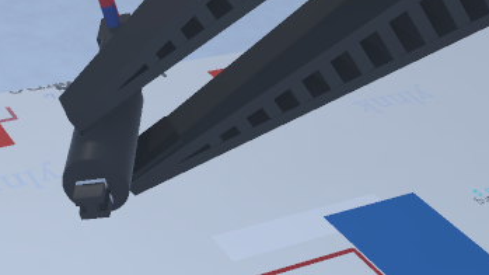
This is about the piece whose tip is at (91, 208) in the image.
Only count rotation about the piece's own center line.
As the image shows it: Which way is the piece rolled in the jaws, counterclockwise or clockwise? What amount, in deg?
18.1° clockwise
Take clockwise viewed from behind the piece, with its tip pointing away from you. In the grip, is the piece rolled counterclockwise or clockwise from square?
Counterclockwise
